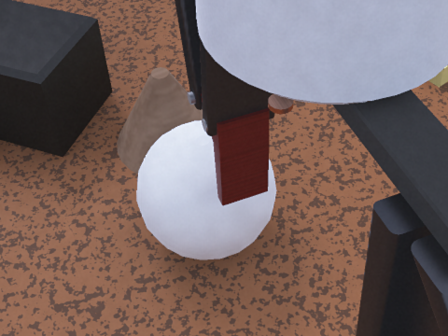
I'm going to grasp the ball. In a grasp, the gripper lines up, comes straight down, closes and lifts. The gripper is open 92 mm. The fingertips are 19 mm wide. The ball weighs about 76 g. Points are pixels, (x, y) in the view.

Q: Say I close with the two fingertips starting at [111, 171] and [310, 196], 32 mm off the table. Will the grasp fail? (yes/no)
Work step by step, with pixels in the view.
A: Way in: clear.
The fingers overlap it by 30 mm from their tips.
Width at the pads: 62 mm
Once gripped, the pads press on it head-on.
Weight: about 76 g
Center of mass: [206, 189], 3 mm horizontally from the middle of where it's gripped
The pads can hold that.
Answer: no
